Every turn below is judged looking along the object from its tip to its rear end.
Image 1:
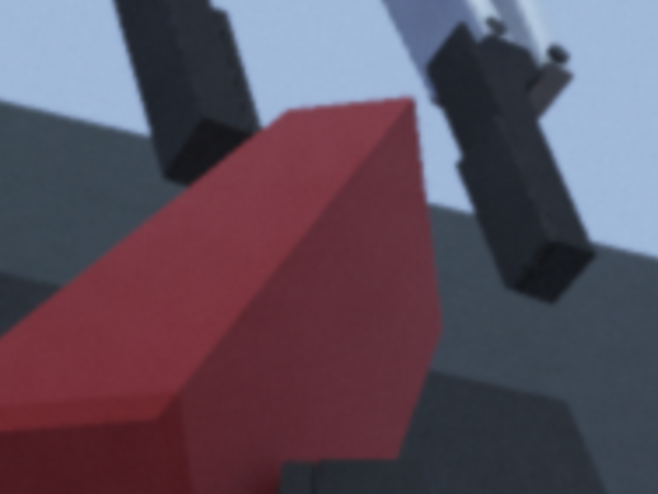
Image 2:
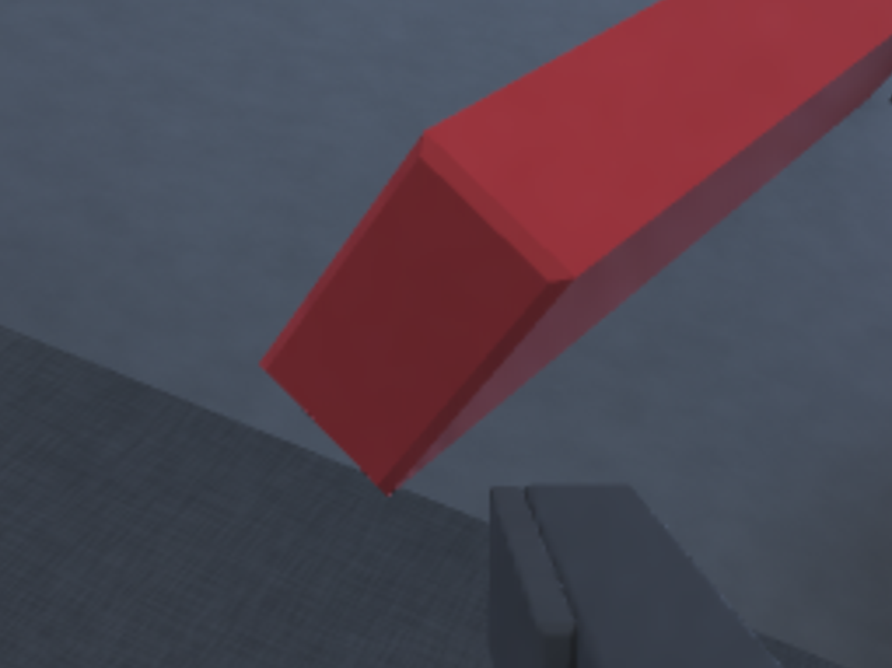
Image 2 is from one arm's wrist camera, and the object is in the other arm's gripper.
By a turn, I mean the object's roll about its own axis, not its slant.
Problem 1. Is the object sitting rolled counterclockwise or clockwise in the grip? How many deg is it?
7 degrees clockwise
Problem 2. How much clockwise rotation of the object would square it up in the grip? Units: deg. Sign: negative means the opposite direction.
-7
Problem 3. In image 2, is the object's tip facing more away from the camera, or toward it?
toward
